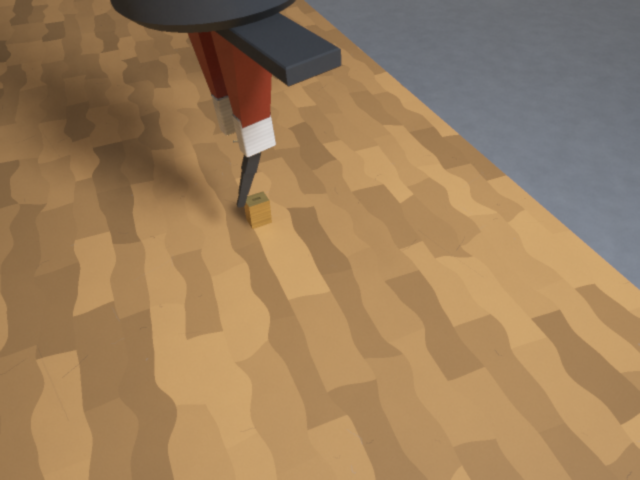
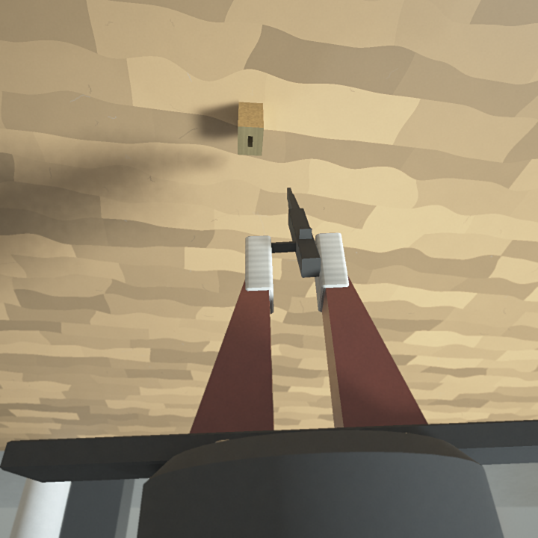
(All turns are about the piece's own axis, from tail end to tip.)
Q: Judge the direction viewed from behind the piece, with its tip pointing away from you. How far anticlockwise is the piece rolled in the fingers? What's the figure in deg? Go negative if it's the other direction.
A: -1
